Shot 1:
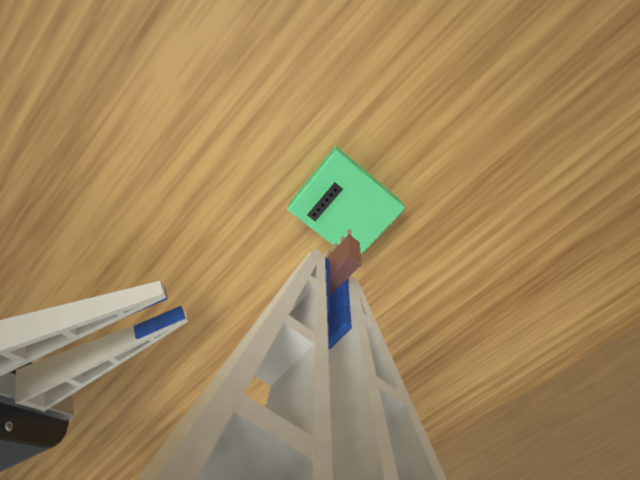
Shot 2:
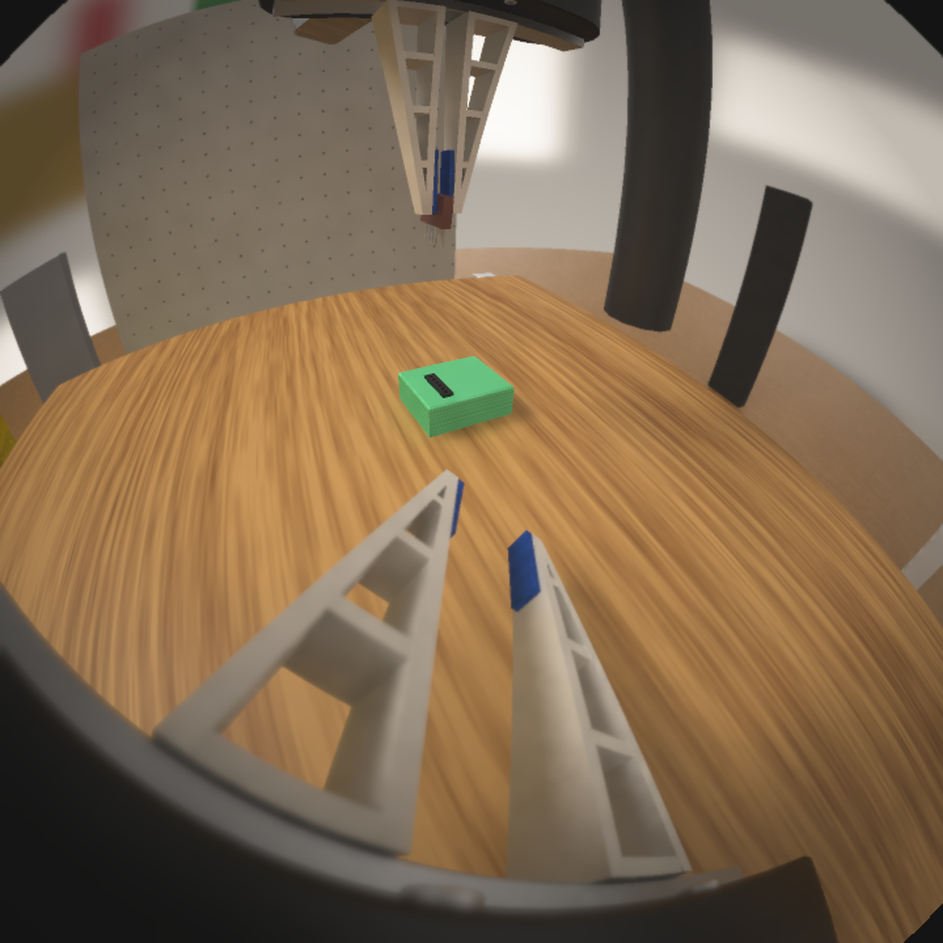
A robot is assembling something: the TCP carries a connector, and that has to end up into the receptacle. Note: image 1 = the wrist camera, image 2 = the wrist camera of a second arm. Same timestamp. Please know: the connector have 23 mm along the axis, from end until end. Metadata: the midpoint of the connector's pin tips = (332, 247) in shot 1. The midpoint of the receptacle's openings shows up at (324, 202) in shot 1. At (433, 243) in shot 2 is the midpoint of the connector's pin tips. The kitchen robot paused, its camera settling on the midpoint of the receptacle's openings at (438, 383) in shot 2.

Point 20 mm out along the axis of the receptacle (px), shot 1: (323, 214)
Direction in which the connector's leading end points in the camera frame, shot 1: [0.07, -0.45, 0.89]
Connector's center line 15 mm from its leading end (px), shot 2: (436, 211)
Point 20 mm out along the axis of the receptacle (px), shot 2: (438, 348)
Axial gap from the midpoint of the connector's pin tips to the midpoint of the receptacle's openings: 70.2 mm
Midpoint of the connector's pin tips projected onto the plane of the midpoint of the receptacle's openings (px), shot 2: (434, 378)
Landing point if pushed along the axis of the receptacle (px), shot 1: (333, 194)

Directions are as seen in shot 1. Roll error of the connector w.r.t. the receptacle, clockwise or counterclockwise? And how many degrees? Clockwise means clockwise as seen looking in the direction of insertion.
0°

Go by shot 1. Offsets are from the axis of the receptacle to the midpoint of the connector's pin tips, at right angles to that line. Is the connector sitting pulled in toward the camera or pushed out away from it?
Pulled in toward the camera, 4.7 mm.

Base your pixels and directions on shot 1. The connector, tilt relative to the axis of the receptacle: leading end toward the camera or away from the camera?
Toward

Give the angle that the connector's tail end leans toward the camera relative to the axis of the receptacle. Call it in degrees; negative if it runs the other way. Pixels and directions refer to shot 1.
-5

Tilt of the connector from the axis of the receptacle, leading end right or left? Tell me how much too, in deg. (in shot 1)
1° right

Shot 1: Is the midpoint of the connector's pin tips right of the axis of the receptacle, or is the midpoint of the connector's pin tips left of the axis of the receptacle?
Right
